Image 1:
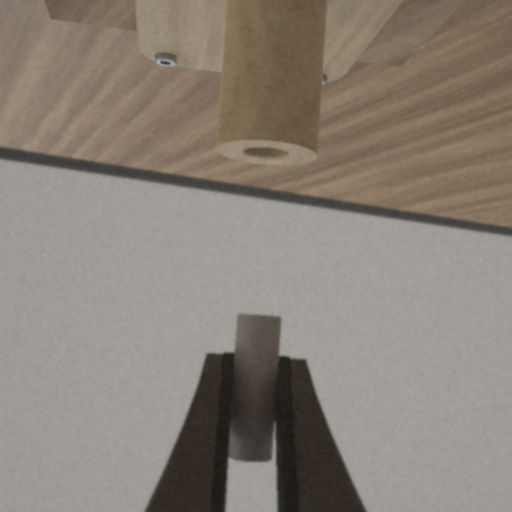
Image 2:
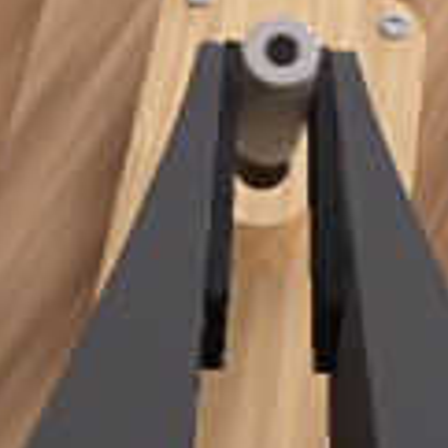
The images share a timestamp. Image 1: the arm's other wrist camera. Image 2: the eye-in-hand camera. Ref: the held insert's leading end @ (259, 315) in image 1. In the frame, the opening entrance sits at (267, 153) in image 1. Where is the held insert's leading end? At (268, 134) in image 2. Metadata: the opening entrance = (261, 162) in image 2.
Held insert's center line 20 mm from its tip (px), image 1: (250, 452)
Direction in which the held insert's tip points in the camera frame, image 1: [0.07, -1.00, 0.04]
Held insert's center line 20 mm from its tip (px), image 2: (281, 54)
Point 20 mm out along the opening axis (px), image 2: (270, 99)
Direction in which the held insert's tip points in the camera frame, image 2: [-0.11, 0.45, 0.89]
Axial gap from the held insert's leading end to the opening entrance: 25 mm
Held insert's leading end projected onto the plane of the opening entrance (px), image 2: (257, 210)
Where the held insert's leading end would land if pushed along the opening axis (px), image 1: (270, 143)
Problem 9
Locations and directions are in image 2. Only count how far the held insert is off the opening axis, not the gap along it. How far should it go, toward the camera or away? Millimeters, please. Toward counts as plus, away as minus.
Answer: -6 mm
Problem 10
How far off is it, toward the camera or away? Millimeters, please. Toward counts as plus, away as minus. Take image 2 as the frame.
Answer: +6 mm
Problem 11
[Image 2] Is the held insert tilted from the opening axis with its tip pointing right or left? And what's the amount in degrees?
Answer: 0°
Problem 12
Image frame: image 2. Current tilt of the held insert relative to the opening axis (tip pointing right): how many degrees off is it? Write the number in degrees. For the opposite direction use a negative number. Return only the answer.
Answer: 0
